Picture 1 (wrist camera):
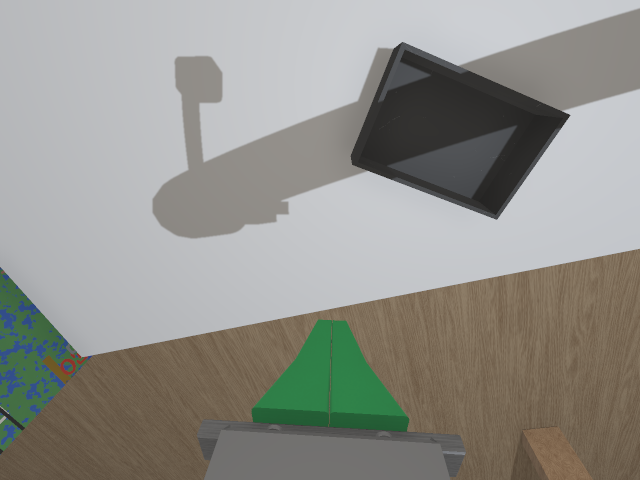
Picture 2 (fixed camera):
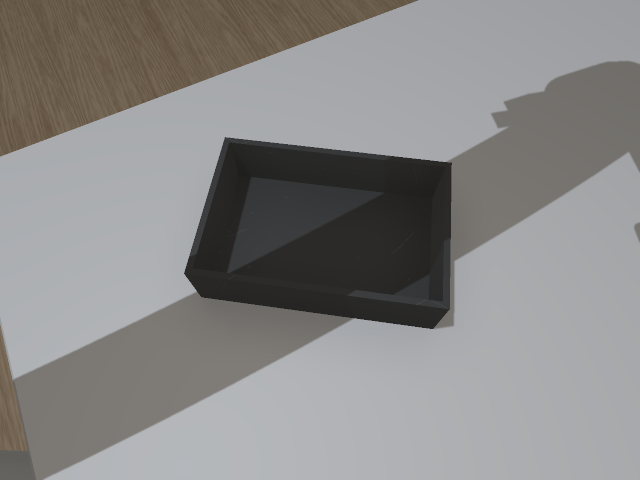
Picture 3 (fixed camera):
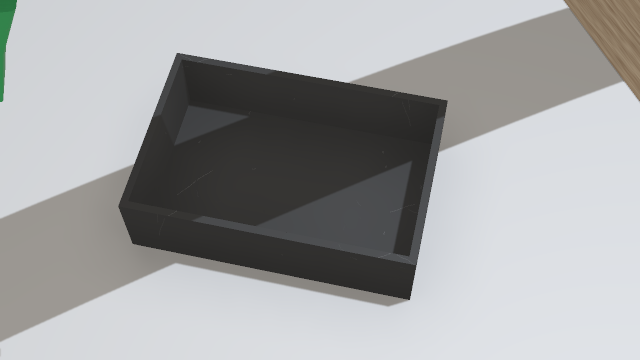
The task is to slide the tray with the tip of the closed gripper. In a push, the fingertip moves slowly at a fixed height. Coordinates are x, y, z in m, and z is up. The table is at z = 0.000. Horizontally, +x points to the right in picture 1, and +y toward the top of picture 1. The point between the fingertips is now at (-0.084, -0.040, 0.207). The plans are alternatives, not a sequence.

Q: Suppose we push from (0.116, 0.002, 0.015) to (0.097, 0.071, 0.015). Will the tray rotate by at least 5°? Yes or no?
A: Yes

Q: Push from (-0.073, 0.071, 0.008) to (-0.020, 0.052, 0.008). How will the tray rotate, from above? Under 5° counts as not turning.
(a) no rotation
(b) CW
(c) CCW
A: a

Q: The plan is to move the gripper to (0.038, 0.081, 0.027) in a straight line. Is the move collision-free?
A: No.

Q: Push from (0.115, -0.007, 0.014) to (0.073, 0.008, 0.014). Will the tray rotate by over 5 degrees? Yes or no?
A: No

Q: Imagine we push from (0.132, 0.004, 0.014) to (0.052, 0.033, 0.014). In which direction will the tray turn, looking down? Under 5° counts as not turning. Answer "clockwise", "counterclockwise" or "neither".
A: counterclockwise

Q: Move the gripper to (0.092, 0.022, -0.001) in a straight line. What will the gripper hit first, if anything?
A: The tray

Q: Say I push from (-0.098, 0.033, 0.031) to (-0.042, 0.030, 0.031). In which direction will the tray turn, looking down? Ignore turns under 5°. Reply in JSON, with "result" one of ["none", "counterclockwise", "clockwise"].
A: {"result": "none"}

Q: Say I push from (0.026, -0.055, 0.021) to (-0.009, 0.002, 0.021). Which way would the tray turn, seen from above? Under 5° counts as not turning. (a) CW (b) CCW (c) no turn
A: a

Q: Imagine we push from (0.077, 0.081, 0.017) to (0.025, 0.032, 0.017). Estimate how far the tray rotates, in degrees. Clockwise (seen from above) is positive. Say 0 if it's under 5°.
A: 0

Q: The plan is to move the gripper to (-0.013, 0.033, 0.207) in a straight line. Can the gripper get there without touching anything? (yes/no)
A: yes
